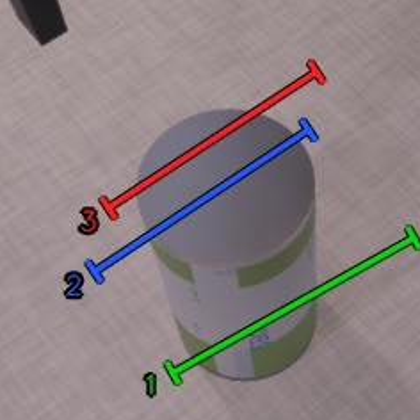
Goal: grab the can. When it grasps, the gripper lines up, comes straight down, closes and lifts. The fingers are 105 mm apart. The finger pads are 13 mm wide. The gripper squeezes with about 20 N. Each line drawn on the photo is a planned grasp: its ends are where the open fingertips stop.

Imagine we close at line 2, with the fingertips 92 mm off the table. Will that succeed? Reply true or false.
true
